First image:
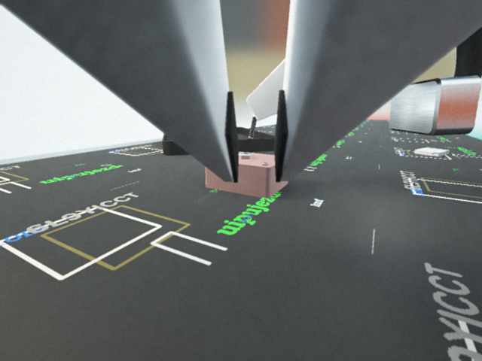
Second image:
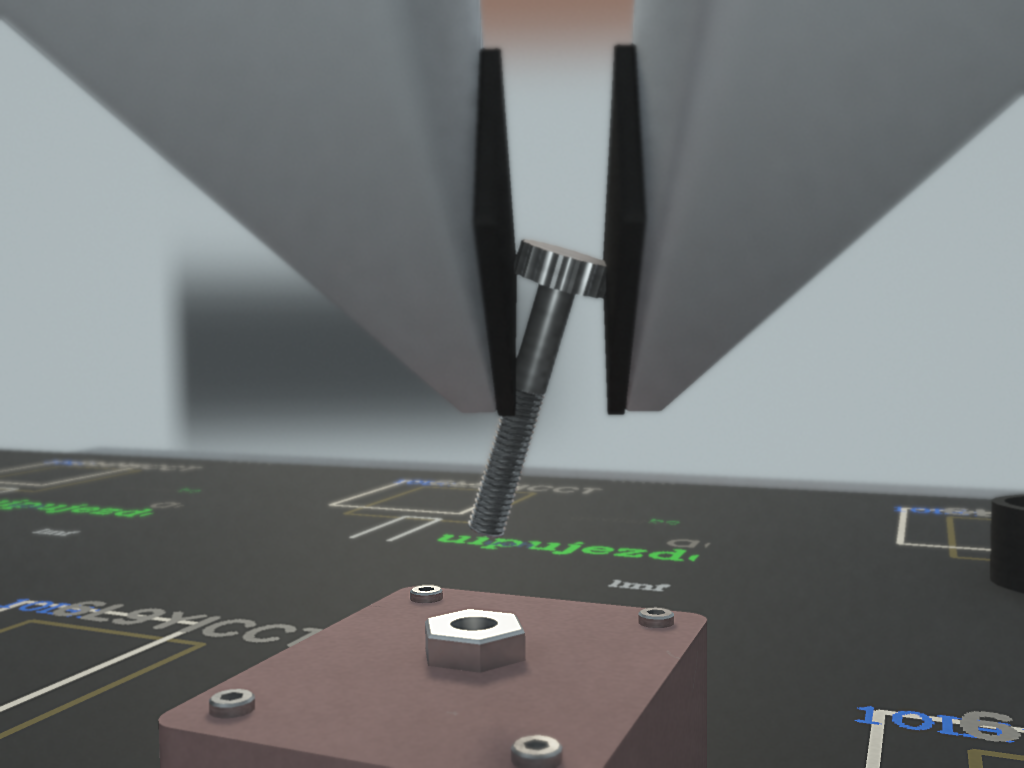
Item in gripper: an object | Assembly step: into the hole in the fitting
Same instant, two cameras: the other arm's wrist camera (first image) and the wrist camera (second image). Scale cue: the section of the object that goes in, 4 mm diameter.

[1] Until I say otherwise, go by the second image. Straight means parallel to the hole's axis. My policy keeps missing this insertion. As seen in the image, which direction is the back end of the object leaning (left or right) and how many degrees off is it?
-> Right, 16 degrees
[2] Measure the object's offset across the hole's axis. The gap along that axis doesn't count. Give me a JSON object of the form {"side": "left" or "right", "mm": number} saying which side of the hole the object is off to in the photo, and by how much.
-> {"side": "right", "mm": 1.4}
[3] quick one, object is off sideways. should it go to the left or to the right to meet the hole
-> to the left
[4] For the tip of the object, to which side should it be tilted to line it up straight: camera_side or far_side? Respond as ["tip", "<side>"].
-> ["tip", "camera_side"]
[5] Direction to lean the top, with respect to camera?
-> Away from the camera.
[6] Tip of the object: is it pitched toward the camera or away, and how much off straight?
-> Away, 10°
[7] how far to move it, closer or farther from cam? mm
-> farther, 3.9 mm
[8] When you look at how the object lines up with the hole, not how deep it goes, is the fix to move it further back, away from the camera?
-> Yes
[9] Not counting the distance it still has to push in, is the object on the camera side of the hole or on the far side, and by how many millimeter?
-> On the camera side, 3.9 mm.
